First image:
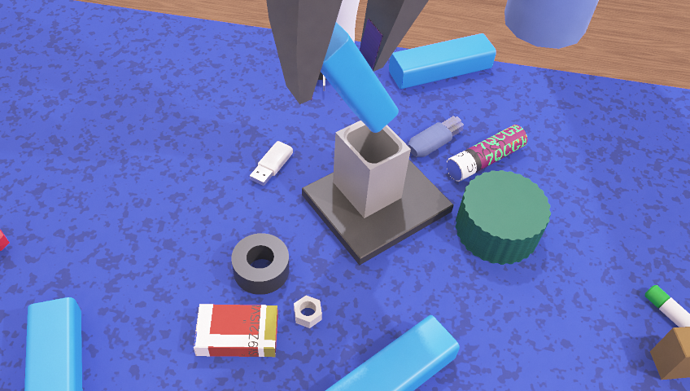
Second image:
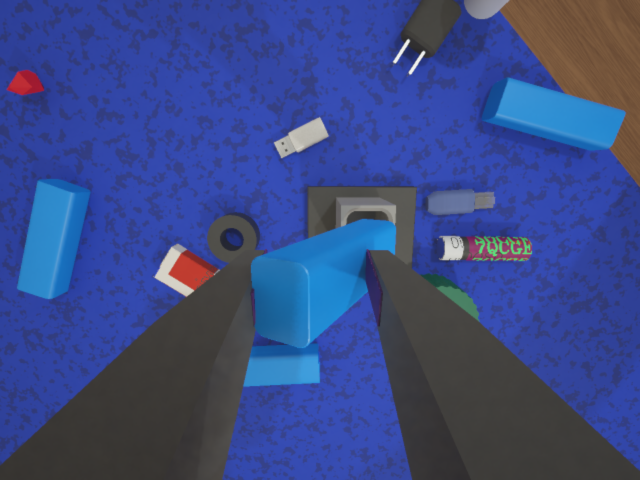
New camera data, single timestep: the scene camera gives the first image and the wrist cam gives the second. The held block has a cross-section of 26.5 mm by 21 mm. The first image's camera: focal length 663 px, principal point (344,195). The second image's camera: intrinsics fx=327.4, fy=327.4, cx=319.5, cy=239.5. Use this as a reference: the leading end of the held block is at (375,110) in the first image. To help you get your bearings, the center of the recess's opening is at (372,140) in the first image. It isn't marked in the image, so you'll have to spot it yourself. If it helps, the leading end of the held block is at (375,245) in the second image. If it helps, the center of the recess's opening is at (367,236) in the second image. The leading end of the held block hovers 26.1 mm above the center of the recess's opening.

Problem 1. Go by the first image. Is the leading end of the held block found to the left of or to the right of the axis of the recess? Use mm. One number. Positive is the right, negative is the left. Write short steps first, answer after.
Tip at (375,110), recess at (372,140)
Gap along the axis ≈ 26.1 mm
Pushed straight in, it lands at (371,139)
Its miss has a component of 1.2 px to the left
Scale that way ≈ 1.56 px/mm
Offset = 1.2 / 1.56 = 0.8 mm
Answer: -0.8
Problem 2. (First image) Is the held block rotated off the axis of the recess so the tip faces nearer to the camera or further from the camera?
Further
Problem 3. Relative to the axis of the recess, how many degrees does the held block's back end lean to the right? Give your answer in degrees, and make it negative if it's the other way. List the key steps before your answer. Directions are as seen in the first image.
Tip at (375,110)
50 mm back along its center line: (346,70)
If it were straight, that would be at (383,45)
The difference has a component of 33.6 px to the left
At about 1.82 px/mm, that's 33.6 / 1.82 = 18.5 mm
Its back end leans asin(18.5 / 50) = 22° that way, so its tip points to the right
Answer: -22
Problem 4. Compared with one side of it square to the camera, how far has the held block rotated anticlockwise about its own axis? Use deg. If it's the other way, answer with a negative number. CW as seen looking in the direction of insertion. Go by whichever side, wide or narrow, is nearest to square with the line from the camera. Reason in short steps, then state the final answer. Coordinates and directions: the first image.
Across its tip, its midline runs from (362,122) to (388,98)
Square to the camera, that would run from (361,120) to (389,100)
So it's rolled about 7° anticlockwise
Answer: 7
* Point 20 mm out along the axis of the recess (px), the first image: (375,118)
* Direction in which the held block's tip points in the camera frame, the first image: [0.36, 0.32, 0.88]
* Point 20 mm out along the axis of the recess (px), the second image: (373,244)
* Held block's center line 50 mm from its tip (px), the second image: (331,271)
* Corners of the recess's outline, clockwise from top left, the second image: (346,211), (390,211), (387,261), (345,261)
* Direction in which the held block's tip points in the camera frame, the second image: [0.48, -0.19, 0.85]
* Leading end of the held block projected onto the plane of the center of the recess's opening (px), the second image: (367,235)
